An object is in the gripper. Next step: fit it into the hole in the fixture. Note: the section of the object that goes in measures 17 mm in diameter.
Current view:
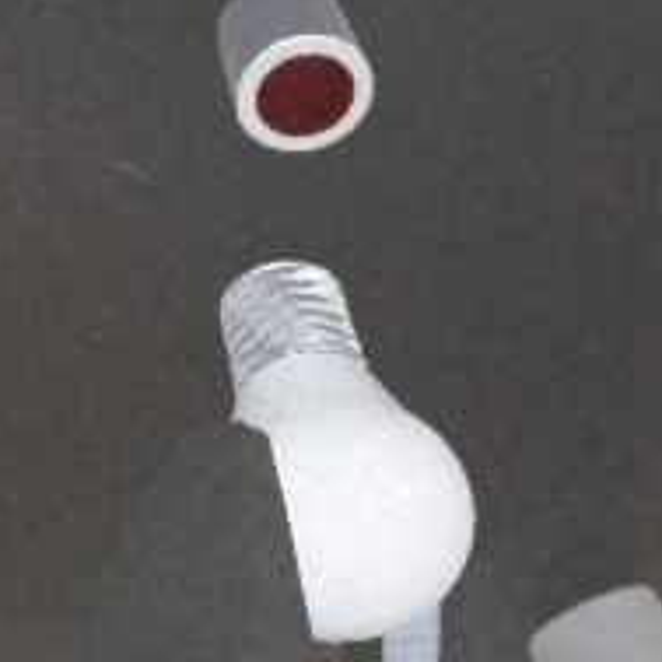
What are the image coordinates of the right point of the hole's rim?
(354, 80)
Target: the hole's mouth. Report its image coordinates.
(305, 96)
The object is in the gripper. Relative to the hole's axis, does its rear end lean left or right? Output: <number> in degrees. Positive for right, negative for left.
-2
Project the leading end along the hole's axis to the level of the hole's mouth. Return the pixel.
(229, 120)
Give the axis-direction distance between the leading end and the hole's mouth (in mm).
42.6
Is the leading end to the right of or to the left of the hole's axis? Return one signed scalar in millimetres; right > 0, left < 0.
-13.7
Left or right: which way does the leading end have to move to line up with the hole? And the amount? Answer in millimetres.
13.7 mm right
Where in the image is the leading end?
(280, 300)
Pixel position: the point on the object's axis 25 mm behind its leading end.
(318, 445)
